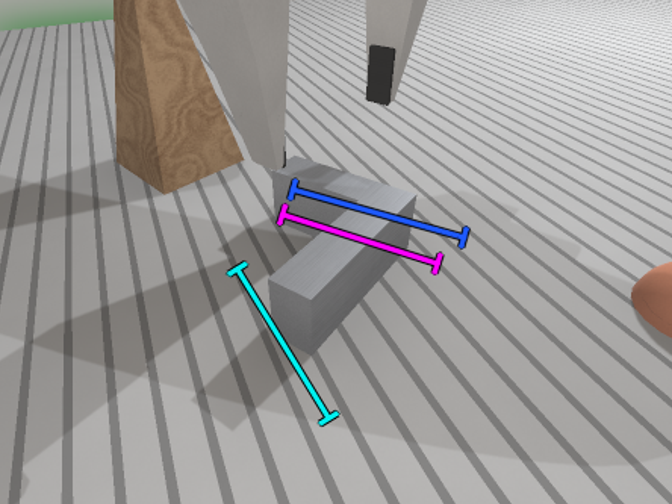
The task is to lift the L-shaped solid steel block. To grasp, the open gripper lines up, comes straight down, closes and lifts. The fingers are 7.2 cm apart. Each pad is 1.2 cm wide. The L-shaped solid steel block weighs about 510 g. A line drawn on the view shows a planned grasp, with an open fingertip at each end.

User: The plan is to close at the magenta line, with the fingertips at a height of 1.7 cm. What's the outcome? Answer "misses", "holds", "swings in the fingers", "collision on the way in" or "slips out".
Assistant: holds
